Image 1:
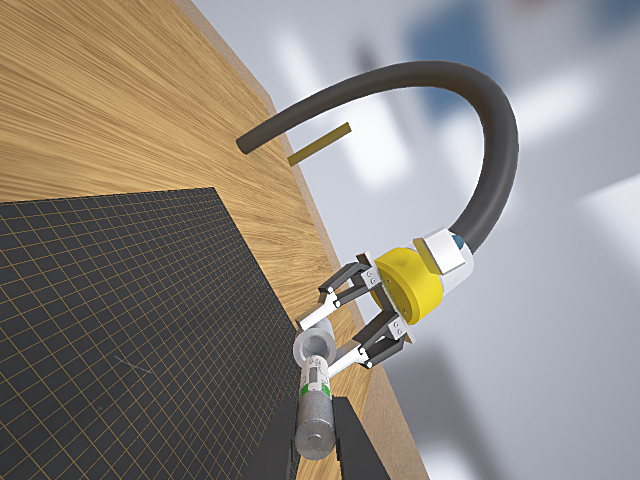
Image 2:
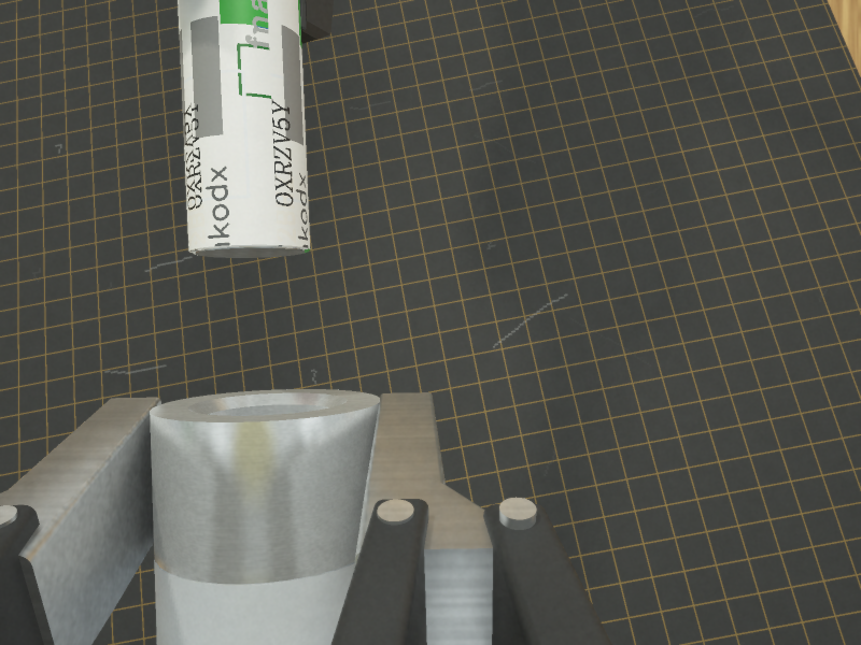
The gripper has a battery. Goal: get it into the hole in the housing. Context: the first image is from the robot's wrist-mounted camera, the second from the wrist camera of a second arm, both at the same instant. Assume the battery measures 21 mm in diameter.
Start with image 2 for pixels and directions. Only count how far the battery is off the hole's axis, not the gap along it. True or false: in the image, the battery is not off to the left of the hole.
False
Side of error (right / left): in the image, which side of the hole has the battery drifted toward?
Left
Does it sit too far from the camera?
Yes.
